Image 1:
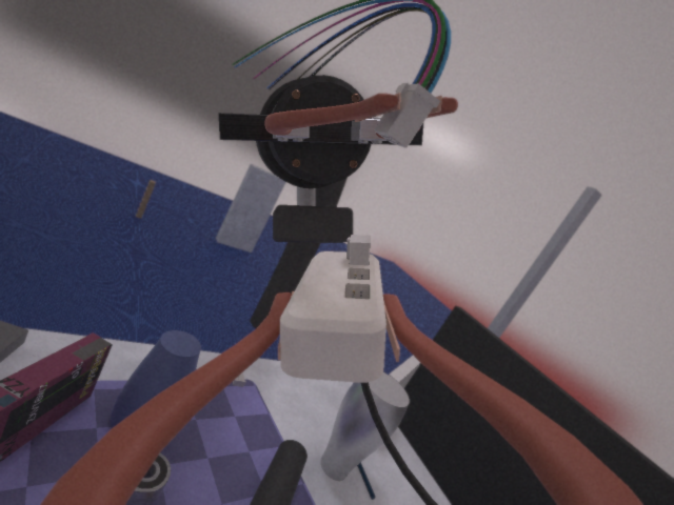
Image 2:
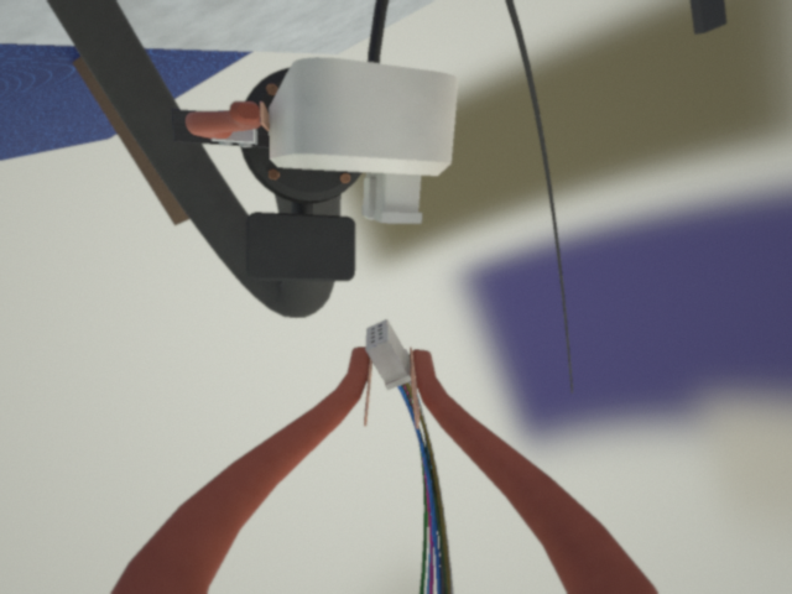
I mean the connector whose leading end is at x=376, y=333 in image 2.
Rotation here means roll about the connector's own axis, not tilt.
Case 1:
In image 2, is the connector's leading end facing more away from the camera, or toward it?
Toward
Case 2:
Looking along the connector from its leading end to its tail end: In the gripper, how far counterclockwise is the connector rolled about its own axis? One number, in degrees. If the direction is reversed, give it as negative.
3
